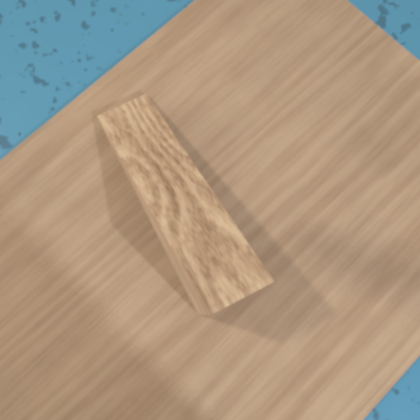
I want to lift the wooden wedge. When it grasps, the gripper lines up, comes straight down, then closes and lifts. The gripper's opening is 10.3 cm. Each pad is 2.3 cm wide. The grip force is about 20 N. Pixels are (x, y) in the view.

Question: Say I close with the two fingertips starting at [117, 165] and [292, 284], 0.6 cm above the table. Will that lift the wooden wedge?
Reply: No
